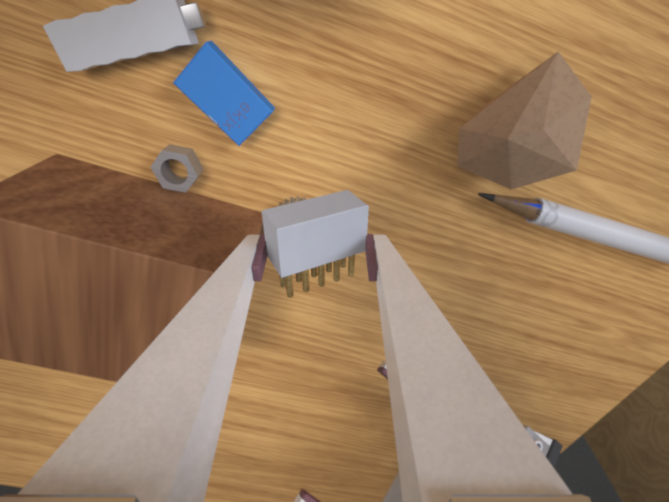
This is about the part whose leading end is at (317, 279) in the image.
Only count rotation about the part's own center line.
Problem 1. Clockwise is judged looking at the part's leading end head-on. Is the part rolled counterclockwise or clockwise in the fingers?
clockwise
